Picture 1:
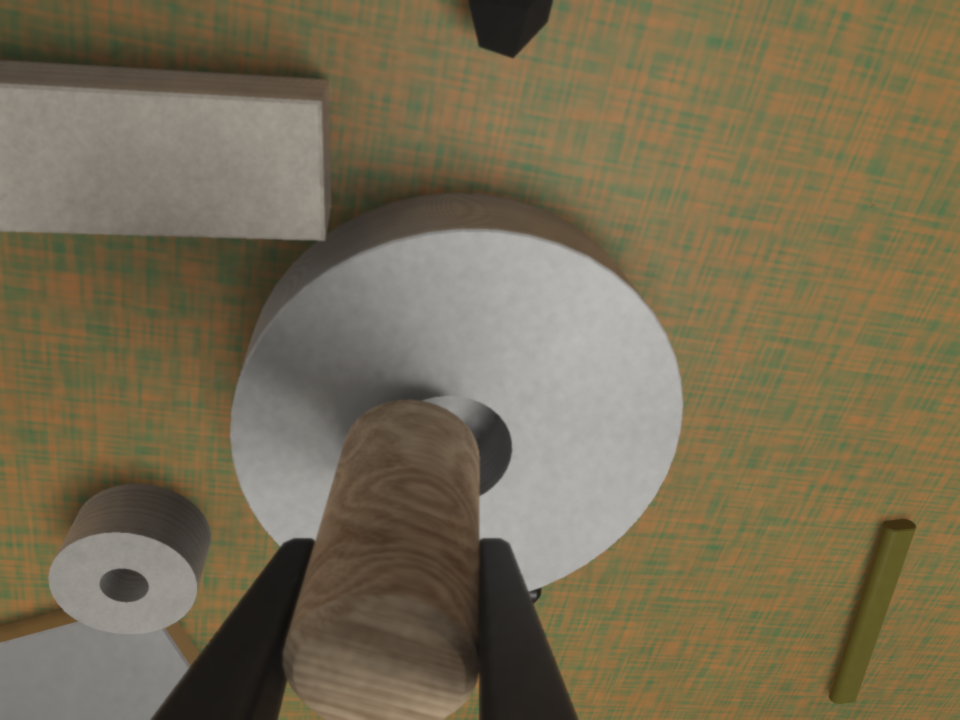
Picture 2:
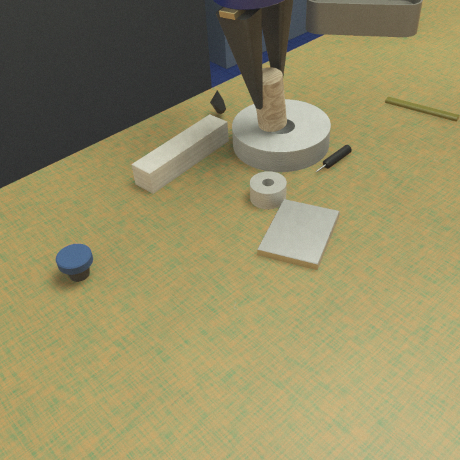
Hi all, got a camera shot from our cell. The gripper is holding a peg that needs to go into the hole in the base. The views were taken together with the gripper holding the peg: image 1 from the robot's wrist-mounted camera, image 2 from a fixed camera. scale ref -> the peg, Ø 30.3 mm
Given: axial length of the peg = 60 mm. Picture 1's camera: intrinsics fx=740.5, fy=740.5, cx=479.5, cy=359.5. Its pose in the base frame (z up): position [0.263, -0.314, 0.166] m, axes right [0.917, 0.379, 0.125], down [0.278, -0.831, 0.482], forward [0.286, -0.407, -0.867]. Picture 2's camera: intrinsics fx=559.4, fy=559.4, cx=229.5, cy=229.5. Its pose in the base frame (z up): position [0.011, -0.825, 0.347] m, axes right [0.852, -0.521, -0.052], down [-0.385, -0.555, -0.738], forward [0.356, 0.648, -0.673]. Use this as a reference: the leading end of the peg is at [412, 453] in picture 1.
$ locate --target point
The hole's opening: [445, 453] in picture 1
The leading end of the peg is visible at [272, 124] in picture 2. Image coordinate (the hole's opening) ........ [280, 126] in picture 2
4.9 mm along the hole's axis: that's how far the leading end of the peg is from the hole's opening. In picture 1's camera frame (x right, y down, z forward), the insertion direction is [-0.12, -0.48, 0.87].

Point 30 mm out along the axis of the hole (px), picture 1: [458, 543]
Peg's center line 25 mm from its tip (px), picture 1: [401, 527]
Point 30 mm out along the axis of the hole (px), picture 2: [280, 100]
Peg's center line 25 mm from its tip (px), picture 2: [270, 104]
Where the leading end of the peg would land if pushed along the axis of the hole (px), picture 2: [272, 128]
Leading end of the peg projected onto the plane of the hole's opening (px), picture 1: [411, 440]
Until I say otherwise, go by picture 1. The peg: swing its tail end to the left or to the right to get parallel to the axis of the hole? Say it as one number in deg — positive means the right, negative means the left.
+7.0
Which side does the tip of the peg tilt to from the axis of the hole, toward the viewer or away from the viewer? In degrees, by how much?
2.3° away
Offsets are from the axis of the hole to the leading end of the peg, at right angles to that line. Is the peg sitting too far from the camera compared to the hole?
No
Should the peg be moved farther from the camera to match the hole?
Yes
